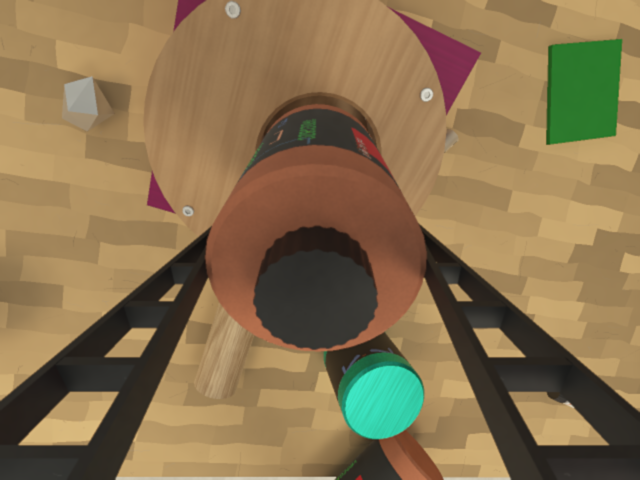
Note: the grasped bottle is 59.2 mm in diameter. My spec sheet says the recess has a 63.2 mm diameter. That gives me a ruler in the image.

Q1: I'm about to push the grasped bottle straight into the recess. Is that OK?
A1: No. Swing the grasped bottle's back end 2° right and 5° farther from the camera, pivoting on its leading end. Then guide it straight in.
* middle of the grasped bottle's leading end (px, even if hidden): (317, 165)
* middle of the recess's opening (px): (318, 158)
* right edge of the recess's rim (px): (377, 151)
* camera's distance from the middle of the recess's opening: 19.7 cm
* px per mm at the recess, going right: 1.9
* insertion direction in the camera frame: [-0.05, -0.54, 0.84]
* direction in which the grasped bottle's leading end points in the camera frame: [0.00, -0.48, 0.88]
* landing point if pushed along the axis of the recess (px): (317, 158)
